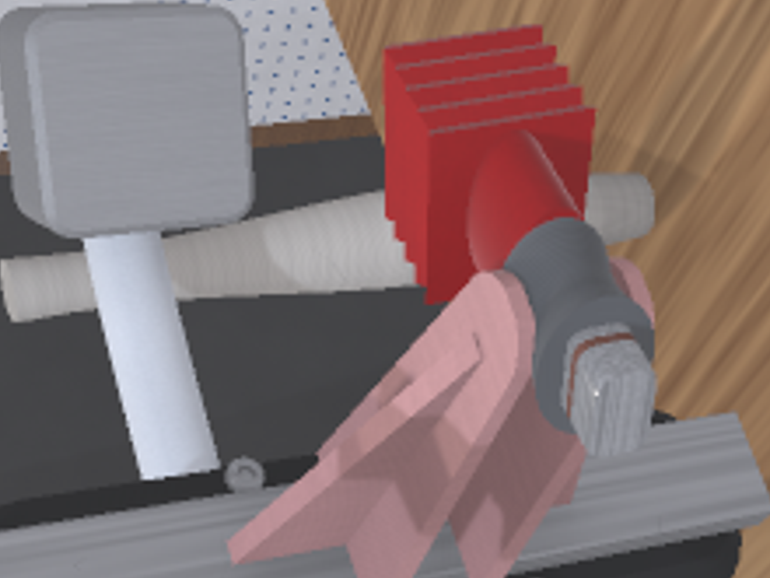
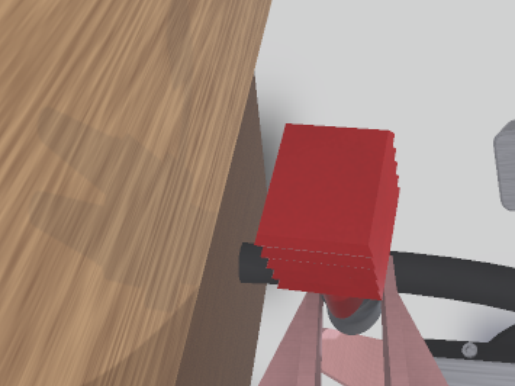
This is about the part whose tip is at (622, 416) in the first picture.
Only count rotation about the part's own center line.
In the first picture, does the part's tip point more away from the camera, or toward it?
Toward
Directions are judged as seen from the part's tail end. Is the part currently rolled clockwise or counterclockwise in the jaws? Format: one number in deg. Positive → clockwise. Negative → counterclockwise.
+10
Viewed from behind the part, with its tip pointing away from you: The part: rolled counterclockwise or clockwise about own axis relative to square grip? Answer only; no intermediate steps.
Clockwise
